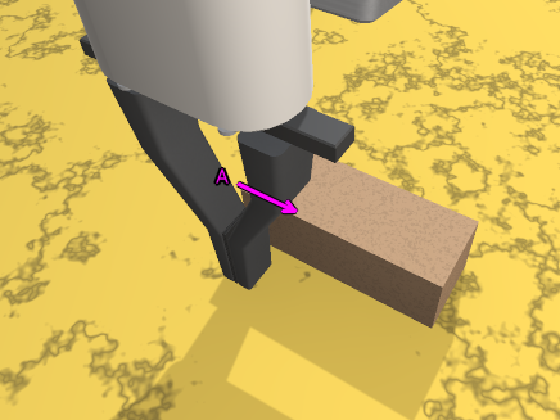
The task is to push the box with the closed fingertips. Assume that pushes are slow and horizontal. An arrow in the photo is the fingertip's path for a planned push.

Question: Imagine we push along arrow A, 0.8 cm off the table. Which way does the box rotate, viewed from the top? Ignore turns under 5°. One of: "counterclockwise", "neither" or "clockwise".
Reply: neither
